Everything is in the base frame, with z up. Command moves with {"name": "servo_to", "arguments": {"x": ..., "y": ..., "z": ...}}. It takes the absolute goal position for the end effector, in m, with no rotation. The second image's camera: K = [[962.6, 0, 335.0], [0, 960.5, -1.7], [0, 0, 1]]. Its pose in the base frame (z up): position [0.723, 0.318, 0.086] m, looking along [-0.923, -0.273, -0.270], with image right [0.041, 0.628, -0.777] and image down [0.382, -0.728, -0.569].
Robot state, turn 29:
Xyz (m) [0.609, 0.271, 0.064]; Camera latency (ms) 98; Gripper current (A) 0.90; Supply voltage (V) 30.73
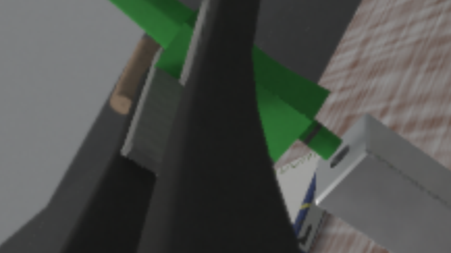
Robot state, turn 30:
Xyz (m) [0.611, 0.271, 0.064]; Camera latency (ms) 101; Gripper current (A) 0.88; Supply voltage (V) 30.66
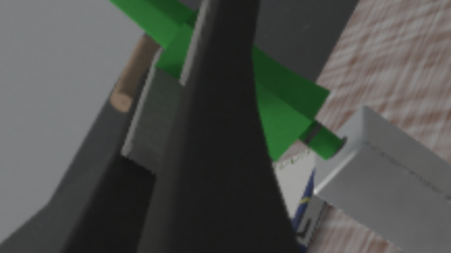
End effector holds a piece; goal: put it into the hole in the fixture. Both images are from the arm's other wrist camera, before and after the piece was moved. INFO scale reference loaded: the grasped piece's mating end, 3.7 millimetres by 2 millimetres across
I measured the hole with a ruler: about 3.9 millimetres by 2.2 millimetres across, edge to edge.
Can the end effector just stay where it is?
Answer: {"name": "servo_to", "arguments": {"x": 0.611, "y": 0.271, "z": 0.064}}
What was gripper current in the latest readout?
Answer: 0.88 A
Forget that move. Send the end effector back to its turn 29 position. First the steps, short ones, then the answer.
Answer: Now at [0.611, 0.271, 0.064]
Move by [-0.002, 0.000, 0.000]
x: 0.611 - 0.002 = 0.609
y: 0.271 + 0.000 = 0.271
z: 0.064 + 0.000 = 0.064
Answer: {"name": "servo_to", "arguments": {"x": 0.609, "y": 0.271, "z": 0.064}}
